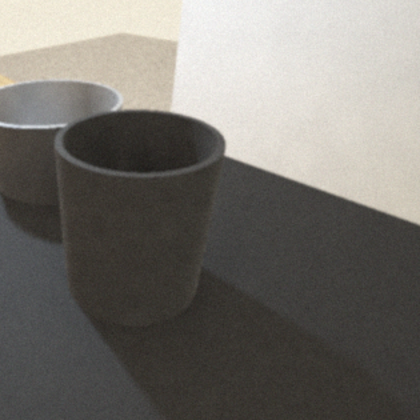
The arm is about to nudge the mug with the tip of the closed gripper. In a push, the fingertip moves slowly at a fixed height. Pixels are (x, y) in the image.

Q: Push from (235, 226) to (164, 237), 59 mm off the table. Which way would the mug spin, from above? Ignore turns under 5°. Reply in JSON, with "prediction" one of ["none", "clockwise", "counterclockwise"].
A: {"prediction": "clockwise"}
